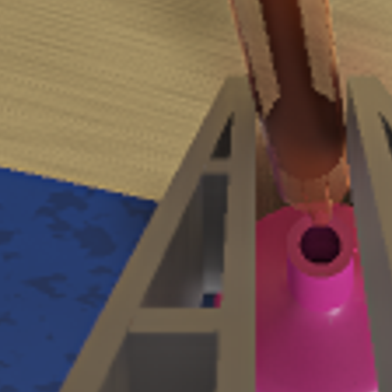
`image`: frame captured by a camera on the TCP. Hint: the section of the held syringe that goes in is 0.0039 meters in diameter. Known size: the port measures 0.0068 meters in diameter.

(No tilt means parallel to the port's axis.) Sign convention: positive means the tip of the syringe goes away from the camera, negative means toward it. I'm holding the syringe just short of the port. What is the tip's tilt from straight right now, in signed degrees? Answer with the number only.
5
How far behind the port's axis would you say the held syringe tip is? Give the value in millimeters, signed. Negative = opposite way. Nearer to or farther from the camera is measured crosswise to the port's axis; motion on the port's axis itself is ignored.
-3
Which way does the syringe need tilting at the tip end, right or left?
Left
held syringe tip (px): (321, 216)
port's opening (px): (320, 244)
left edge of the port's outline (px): (299, 244)
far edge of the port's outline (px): (320, 224)
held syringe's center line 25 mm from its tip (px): (305, 138)
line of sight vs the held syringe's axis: 23°
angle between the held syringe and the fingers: 57°
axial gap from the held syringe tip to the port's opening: 16 mm
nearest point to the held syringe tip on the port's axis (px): (320, 195)
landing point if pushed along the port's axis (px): (320, 264)
